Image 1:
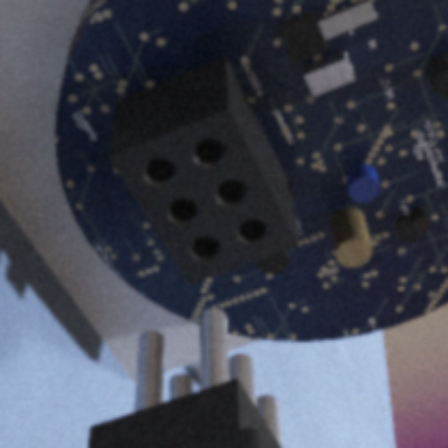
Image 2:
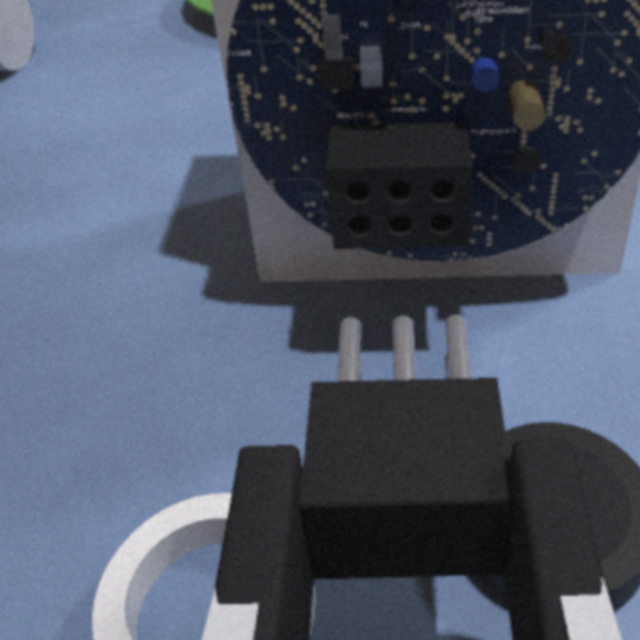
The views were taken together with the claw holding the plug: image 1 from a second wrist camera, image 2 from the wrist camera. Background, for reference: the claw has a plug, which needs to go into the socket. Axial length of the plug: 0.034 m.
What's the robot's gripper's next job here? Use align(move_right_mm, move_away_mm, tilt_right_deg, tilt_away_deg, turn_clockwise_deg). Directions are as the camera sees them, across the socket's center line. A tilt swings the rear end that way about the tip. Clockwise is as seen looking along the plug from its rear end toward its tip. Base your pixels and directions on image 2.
align(0.0, 0.0, 0, 0, 0)
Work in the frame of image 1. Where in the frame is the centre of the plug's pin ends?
(210, 372)
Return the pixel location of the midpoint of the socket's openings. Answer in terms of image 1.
(207, 203)
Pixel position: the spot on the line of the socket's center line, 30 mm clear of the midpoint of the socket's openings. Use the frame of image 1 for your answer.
(210, 343)
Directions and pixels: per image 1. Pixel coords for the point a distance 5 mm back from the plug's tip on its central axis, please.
(211, 403)
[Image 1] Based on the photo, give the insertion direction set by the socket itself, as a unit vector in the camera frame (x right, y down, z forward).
[-0.02, -0.62, 0.79]
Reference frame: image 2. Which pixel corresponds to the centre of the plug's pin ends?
(403, 341)
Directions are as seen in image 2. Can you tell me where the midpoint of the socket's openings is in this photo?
(400, 209)
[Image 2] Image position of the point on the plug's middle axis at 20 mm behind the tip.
(406, 448)
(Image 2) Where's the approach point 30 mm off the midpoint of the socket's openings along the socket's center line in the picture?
(402, 319)
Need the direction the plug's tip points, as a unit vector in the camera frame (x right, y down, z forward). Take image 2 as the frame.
[-0.02, -0.62, 0.79]
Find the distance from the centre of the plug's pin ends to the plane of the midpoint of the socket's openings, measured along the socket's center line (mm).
35
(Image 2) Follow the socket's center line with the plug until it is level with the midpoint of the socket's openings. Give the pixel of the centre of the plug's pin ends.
(400, 209)
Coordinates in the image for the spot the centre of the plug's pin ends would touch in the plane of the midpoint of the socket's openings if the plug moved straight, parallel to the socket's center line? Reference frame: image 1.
(207, 203)
